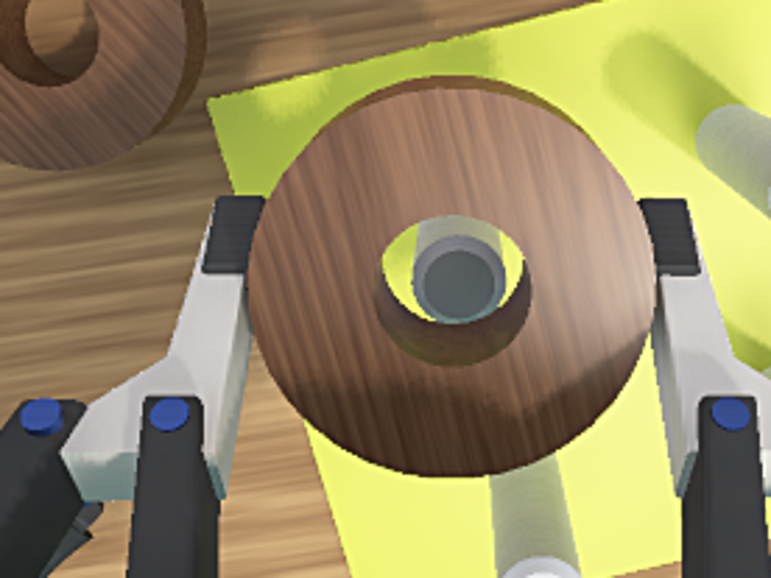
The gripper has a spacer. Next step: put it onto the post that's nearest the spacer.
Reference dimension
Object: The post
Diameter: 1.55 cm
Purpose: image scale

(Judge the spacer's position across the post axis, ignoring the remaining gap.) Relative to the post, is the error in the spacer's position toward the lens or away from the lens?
Toward the lens

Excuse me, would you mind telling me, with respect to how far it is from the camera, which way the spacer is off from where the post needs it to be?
Too near the camera

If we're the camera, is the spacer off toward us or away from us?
toward us

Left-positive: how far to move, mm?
-0.9 mm

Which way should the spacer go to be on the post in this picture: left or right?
right

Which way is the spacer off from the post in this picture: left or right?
left
